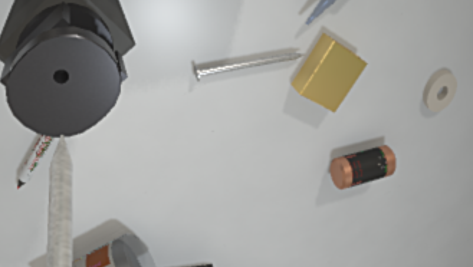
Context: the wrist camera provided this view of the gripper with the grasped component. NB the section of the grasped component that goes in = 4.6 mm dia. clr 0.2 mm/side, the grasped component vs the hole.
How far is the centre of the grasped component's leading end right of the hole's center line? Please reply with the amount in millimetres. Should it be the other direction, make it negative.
0.6
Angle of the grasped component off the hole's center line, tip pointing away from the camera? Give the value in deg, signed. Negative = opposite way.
-22
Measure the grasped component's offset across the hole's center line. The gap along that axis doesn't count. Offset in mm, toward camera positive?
8.0 mm
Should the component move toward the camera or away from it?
away
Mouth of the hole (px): [61, 76]
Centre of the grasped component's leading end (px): [62, 136]
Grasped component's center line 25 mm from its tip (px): [59, 251]
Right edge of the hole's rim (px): [69, 76]
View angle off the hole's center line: 26°
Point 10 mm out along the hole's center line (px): [60, 92]
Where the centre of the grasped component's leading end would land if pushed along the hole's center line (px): [63, 52]
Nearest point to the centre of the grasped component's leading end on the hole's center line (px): [58, 166]
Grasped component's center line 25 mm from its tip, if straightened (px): [61, 221]
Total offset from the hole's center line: 8.0 mm
